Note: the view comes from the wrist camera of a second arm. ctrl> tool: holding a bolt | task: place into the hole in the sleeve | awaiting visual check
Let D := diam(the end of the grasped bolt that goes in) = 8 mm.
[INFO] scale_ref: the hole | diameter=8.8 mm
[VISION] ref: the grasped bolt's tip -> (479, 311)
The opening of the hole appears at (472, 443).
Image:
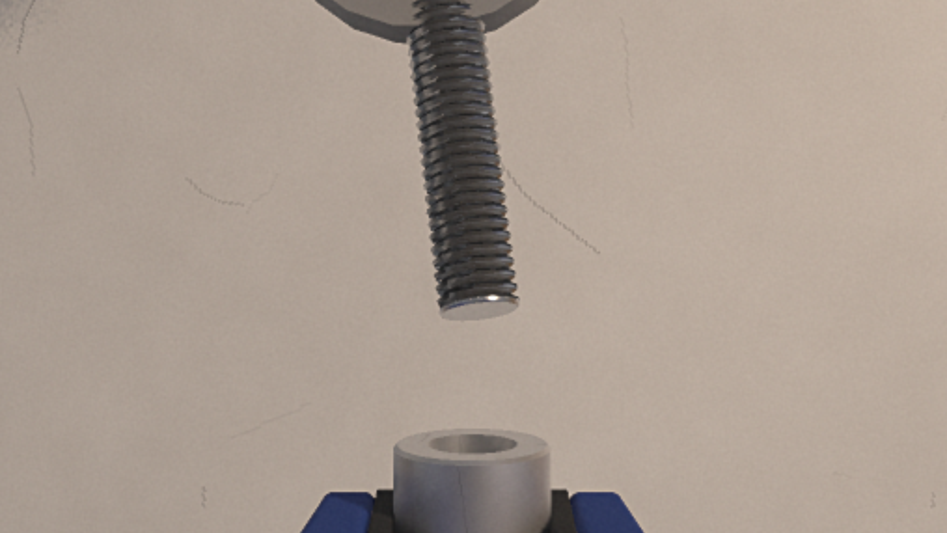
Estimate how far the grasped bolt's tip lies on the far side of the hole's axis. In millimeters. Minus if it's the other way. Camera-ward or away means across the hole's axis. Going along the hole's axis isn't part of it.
-1.1
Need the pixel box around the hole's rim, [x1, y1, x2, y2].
[427, 434, 517, 453]
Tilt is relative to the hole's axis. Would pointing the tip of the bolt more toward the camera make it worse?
Yes
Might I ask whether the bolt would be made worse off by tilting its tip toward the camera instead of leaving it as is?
Yes
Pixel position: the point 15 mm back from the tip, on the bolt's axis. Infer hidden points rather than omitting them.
(461, 162)
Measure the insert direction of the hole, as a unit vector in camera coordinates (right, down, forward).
[0.00, 0.99, 0.11]
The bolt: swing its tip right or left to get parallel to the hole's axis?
Left
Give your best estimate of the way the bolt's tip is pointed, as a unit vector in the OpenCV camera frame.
[0.12, 0.96, -0.24]
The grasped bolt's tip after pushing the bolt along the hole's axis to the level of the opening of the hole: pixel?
(479, 446)
